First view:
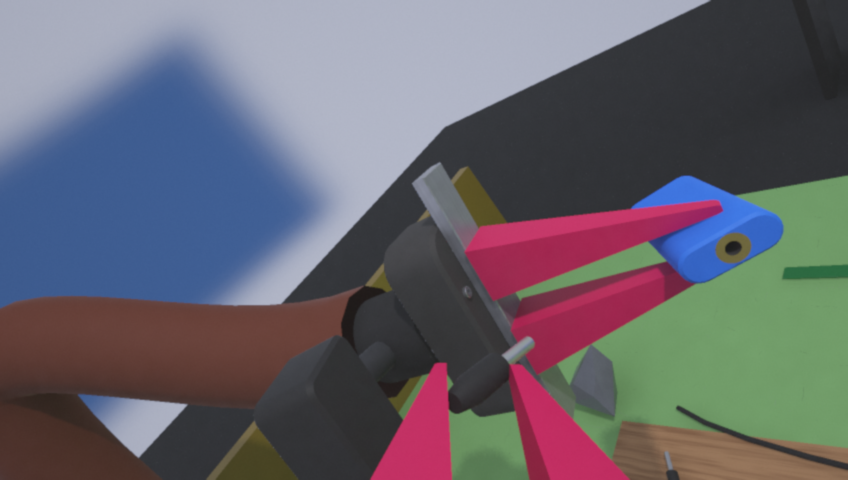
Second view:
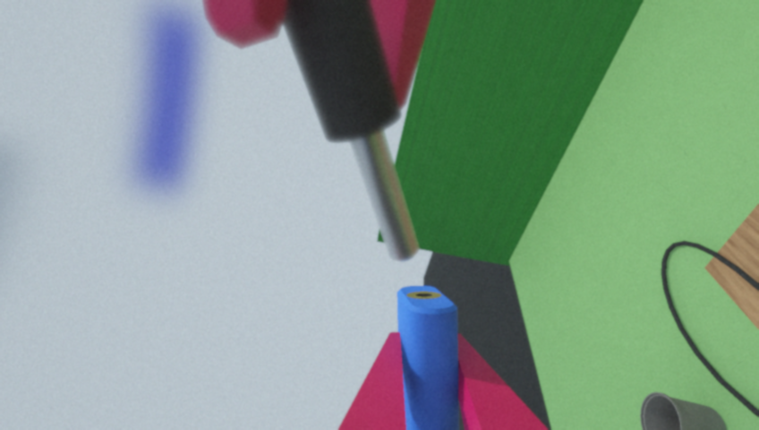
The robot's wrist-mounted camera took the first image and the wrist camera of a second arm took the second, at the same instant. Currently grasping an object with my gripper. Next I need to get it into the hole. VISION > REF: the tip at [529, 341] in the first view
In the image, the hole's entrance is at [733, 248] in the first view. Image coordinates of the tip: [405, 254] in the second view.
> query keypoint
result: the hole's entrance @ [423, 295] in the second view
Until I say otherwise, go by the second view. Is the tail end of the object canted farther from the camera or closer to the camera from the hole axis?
closer
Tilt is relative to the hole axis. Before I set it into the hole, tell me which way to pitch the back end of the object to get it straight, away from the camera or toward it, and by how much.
Away from the camera by 29°
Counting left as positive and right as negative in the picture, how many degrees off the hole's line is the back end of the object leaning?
13°
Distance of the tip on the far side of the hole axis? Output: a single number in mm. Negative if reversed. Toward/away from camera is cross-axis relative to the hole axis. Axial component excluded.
-66.5
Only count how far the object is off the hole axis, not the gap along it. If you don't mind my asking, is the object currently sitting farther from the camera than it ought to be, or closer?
closer
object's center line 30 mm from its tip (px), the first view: [472, 387]
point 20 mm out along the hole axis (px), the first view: [767, 271]
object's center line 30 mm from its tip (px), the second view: [325, 7]
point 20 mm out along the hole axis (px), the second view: [422, 226]
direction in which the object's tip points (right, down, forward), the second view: [0.28, 0.83, 0.48]
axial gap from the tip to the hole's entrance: 20.1 mm
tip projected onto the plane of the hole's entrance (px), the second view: [408, 407]
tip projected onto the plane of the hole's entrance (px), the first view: [526, 312]
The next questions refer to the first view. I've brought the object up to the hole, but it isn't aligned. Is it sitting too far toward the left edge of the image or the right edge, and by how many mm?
The left edge, 60.9 mm
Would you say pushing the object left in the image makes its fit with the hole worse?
Yes
